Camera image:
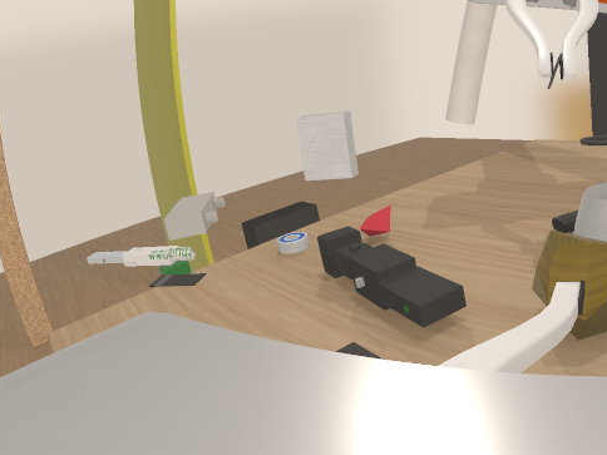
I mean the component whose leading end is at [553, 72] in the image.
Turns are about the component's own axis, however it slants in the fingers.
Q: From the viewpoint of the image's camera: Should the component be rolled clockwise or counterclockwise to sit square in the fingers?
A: counterclockwise
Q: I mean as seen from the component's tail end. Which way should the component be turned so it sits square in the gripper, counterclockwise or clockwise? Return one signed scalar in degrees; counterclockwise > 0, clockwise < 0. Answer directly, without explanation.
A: -16
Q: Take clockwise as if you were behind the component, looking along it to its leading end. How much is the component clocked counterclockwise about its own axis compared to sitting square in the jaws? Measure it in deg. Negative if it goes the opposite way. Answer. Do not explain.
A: 16
